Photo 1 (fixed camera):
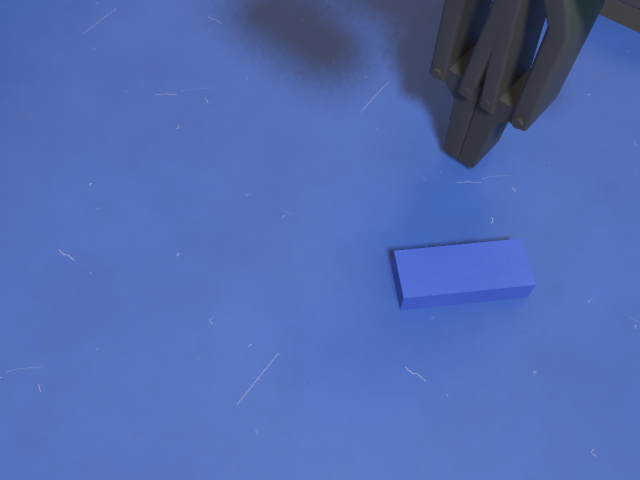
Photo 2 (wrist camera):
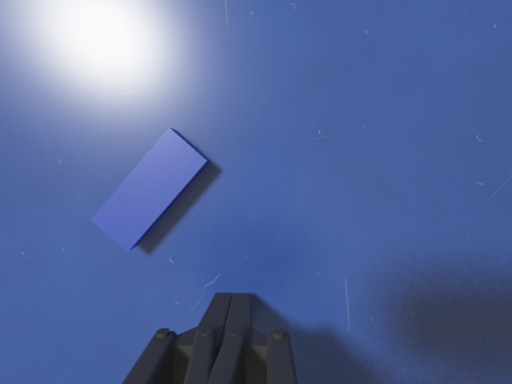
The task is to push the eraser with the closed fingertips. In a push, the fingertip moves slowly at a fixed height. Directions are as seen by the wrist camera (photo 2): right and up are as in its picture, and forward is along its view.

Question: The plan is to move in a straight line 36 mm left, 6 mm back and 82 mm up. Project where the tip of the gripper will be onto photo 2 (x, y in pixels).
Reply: (153, 143)

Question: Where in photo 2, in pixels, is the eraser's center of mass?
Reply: (152, 189)

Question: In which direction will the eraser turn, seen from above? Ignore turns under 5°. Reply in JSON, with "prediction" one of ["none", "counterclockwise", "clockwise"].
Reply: {"prediction": "counterclockwise"}

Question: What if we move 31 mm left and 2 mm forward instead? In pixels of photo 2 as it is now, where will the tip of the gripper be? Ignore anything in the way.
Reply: (169, 314)
